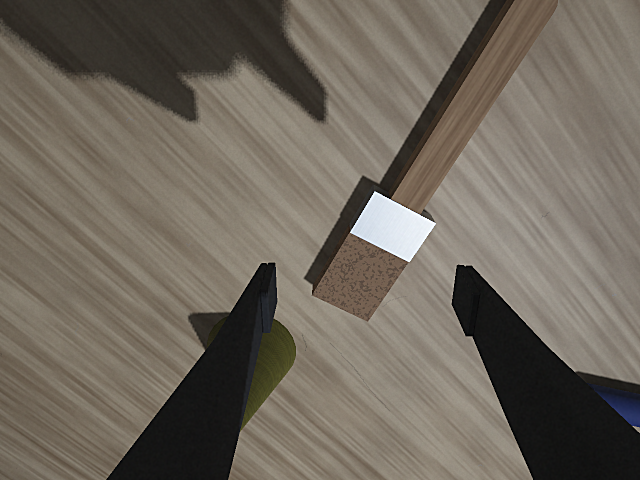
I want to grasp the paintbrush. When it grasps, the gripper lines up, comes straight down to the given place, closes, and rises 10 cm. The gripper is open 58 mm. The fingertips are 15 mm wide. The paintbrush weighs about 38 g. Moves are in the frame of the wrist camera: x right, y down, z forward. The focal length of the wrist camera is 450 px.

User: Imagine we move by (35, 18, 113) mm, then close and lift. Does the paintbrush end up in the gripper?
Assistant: No.

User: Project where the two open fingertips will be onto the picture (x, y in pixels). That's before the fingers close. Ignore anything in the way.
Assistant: (355, 295) and (455, 296)

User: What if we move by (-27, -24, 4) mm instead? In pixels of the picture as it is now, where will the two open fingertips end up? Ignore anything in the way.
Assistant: (198, 211) and (369, 212)

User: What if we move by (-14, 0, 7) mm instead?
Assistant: (236, 280) and (405, 282)

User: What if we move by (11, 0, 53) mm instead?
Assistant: (311, 271) and (442, 272)

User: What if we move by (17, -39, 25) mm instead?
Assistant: (327, 176) and (479, 176)
